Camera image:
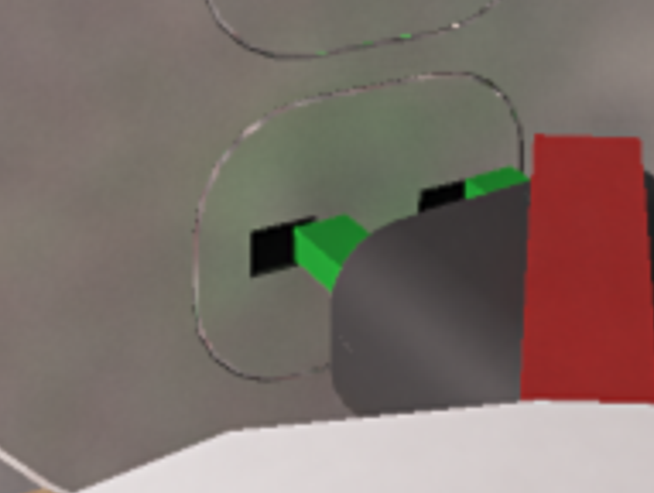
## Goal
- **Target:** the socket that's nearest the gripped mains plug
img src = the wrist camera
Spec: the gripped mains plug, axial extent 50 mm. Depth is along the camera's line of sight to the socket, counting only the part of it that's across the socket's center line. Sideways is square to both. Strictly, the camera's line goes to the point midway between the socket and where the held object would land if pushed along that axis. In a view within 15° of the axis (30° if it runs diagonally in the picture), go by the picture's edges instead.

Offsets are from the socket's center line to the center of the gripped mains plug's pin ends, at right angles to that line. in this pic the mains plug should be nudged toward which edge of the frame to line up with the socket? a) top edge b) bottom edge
b
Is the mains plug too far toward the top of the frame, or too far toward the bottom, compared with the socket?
Too far toward the top
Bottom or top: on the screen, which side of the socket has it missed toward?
top
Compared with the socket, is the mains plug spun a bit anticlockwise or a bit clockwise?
anticlockwise
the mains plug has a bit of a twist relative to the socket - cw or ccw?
ccw
